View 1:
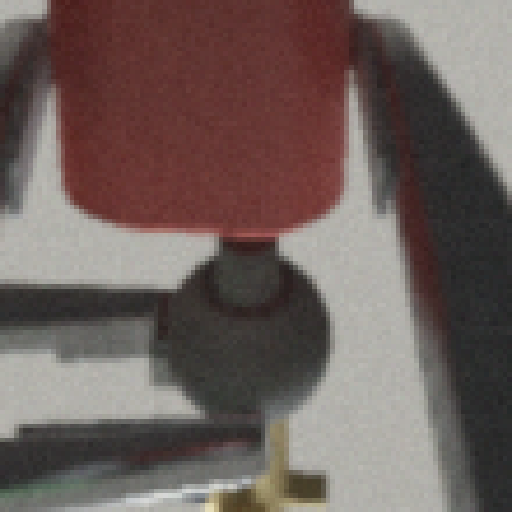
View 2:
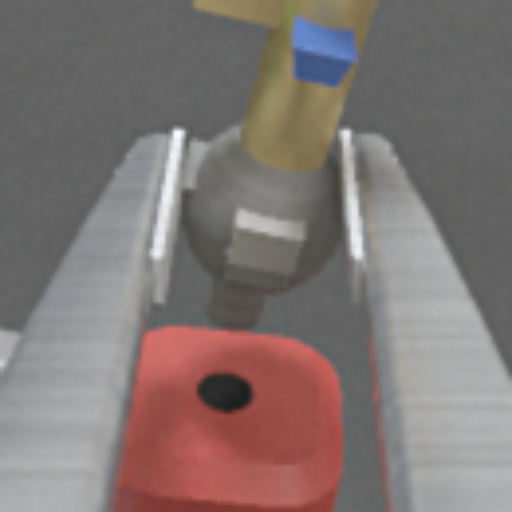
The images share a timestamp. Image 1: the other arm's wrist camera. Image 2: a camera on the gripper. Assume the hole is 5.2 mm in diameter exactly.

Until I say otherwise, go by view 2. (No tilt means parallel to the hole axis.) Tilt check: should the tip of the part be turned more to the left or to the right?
right

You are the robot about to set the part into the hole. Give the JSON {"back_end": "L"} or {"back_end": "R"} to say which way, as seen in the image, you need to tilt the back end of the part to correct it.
{"back_end": "L"}

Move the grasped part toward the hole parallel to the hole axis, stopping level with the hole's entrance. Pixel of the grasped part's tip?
[224, 369]

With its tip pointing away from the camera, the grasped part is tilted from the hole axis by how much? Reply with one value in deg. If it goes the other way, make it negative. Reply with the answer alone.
1

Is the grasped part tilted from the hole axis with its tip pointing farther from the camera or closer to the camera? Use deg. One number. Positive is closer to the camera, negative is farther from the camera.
-1

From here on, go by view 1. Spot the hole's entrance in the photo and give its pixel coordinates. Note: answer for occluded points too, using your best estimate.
[210, 163]

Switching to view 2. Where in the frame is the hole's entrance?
[225, 391]

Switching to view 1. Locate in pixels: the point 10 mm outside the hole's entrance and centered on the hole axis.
[212, 263]

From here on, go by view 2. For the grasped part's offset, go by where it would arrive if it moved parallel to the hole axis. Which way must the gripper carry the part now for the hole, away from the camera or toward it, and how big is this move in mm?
Toward the camera, 2.9 mm.

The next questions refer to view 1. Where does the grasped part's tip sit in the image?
[248, 233]

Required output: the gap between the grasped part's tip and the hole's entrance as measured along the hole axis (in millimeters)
6.6 mm

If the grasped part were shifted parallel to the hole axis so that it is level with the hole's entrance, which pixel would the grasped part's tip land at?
[247, 166]

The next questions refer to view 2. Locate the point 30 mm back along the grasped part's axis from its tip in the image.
[316, 32]

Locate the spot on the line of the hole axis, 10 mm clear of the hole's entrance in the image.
[237, 306]

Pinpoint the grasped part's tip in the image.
[232, 314]

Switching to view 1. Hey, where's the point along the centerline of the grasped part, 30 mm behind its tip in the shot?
[246, 464]
